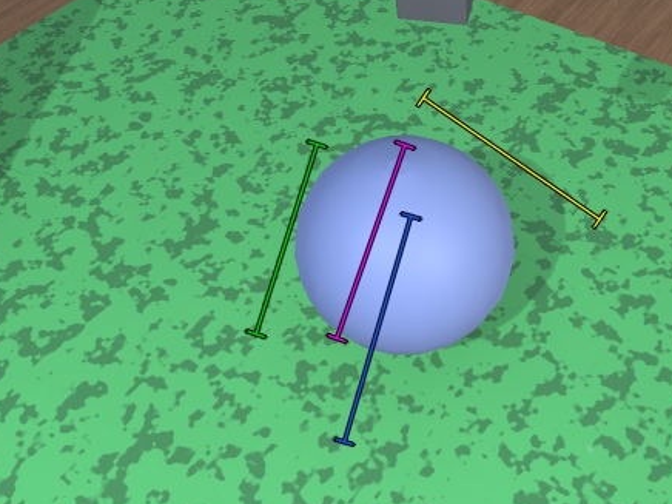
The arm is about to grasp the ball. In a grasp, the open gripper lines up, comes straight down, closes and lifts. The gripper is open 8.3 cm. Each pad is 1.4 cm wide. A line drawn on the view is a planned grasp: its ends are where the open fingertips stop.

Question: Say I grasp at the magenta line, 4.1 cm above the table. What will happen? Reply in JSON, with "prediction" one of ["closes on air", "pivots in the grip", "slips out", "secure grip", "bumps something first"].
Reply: {"prediction": "secure grip"}
